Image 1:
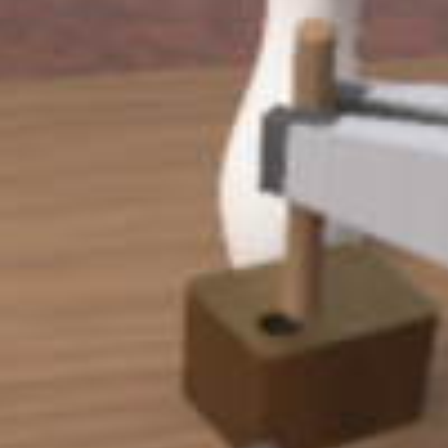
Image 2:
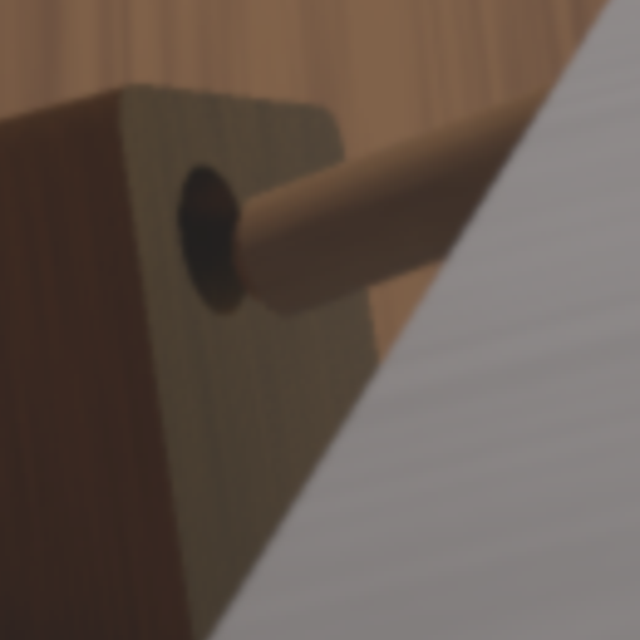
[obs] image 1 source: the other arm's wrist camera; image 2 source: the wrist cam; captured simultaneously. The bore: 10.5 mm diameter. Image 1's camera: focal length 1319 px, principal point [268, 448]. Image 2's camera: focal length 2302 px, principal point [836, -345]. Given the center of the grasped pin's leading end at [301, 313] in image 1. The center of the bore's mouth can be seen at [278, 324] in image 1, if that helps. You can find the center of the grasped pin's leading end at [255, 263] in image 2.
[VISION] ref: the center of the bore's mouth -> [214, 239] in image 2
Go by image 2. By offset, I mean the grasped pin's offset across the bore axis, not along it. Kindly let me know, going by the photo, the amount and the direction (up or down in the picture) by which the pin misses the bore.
Down, 2.2 mm

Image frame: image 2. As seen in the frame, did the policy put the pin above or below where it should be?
Below
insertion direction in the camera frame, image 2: [-0.96, 0.27, 0.12]
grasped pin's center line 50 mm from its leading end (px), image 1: [311, 103]
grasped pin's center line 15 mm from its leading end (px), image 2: [454, 187]
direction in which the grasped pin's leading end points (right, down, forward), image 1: [-0.02, 0.73, 0.68]

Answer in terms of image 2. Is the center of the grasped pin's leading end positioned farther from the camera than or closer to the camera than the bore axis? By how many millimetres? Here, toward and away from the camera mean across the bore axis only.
closer, 4.7 mm

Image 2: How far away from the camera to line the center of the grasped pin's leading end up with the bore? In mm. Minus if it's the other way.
4.7
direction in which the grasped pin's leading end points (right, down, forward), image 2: [-0.91, 0.37, 0.16]
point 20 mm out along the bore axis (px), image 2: [485, 169]
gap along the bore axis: 4.7 mm

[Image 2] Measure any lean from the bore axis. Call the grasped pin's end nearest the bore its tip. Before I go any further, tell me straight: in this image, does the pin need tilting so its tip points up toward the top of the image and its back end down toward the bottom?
Yes

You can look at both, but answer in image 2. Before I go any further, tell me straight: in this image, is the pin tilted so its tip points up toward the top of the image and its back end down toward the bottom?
No
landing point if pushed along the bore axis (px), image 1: [299, 331]
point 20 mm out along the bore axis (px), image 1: [285, 243]
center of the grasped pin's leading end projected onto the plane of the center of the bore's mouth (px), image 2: [191, 279]

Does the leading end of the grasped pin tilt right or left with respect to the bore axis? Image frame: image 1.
right

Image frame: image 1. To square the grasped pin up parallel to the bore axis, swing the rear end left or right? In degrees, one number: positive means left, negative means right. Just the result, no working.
-2
